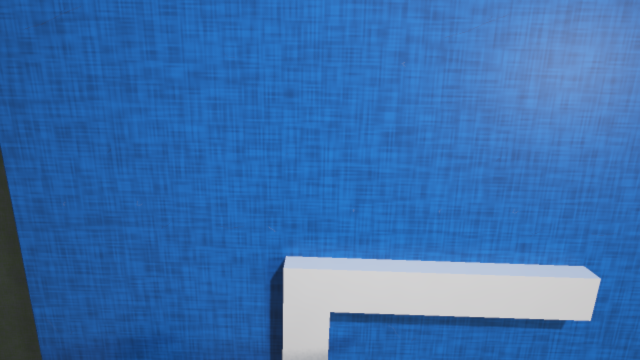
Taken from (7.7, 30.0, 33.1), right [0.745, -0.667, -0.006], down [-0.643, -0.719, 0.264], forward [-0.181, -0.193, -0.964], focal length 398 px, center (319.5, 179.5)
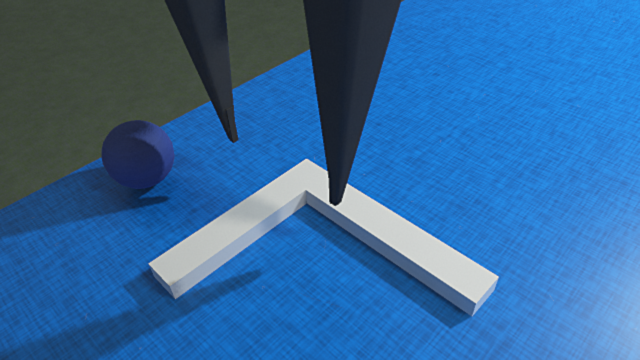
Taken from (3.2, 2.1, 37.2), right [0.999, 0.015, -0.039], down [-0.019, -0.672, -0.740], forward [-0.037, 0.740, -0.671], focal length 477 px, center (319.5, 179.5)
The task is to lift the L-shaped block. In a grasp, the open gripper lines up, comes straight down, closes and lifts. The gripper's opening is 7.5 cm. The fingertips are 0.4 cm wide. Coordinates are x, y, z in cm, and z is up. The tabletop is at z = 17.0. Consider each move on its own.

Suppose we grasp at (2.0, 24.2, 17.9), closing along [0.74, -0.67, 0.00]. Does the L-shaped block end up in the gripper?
No

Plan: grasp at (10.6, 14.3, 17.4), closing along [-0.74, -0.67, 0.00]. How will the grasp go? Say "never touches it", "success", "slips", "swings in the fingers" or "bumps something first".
never touches it

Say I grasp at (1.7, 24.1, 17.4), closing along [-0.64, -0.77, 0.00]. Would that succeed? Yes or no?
No

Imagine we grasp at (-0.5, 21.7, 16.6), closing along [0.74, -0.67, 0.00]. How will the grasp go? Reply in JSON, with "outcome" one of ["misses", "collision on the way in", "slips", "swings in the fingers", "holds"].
{"outcome": "collision on the way in"}

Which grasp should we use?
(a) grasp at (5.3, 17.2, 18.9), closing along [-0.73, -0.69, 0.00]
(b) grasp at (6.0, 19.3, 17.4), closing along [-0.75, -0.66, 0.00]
(b)
